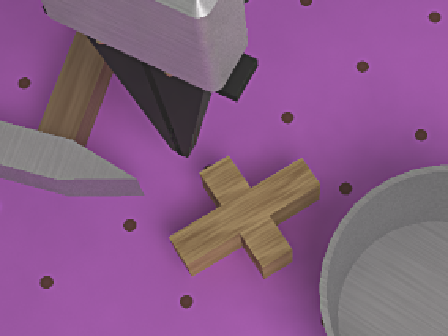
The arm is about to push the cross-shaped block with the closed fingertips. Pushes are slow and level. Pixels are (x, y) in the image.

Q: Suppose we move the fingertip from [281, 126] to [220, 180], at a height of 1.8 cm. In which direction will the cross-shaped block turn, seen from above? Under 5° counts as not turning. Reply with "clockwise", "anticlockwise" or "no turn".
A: anticlockwise
